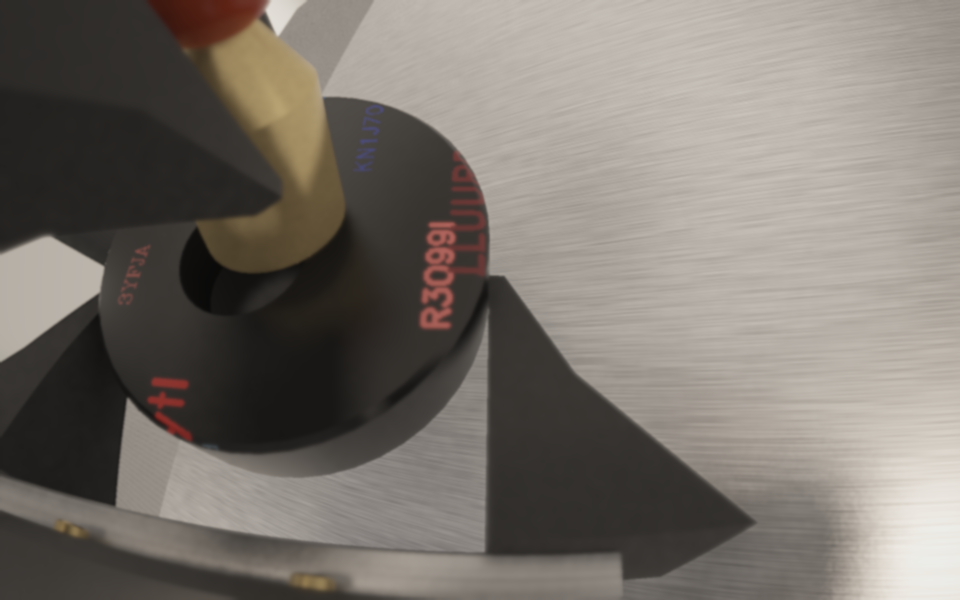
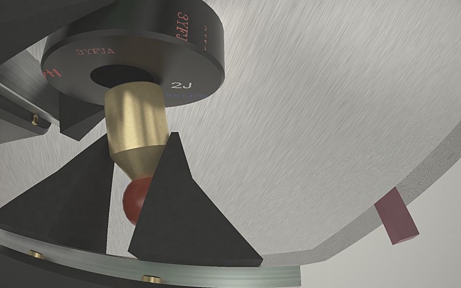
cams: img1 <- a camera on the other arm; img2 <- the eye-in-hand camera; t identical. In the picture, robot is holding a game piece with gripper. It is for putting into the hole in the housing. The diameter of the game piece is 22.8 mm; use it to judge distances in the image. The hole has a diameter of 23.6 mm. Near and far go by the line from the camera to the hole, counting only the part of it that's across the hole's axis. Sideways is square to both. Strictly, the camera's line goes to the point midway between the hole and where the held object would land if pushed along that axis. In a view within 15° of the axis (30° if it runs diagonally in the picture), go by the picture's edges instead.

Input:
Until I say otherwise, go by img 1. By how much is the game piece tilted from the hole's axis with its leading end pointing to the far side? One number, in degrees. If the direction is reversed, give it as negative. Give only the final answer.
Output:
-9
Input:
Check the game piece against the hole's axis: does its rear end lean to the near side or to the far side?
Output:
Far side
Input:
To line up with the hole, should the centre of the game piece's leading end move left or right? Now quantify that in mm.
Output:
7.1 mm left
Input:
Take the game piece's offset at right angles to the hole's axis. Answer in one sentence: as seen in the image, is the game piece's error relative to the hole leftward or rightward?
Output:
Its error is rightward.
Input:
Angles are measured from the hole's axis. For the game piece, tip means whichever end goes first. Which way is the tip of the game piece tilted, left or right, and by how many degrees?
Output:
Left, 7 degrees
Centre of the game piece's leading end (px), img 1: (275, 220)
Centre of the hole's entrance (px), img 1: (241, 250)
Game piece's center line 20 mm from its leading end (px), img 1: (239, 112)
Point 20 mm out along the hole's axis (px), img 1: (189, 169)
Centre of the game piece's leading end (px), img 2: (132, 93)
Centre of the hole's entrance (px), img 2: (121, 78)
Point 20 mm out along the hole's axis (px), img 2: (117, 133)
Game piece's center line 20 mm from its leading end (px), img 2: (139, 144)
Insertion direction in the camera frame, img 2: [-0.02, -0.99, 0.16]
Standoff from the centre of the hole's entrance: 3.2 mm
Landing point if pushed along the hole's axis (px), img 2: (133, 85)
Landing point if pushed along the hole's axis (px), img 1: (281, 232)
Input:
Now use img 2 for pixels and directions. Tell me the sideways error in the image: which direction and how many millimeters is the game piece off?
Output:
Right, 4.7 mm
